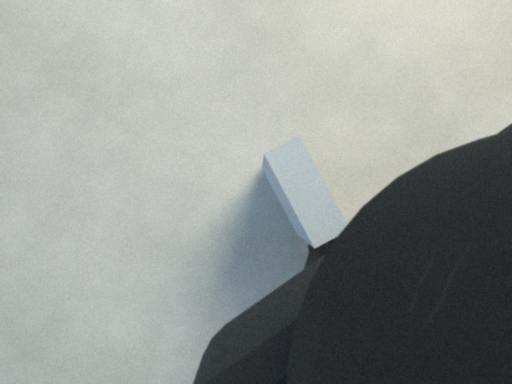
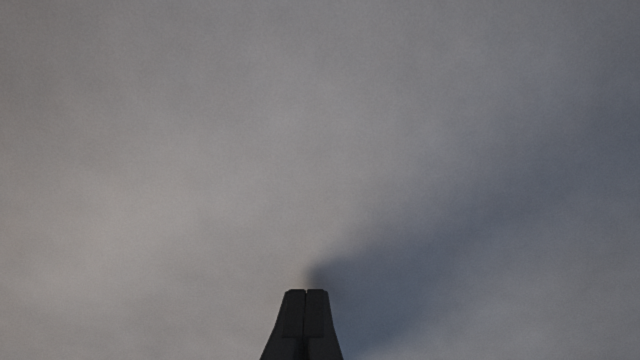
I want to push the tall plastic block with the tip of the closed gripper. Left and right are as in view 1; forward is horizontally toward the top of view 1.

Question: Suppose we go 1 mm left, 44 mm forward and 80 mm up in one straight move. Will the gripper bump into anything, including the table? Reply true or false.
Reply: true
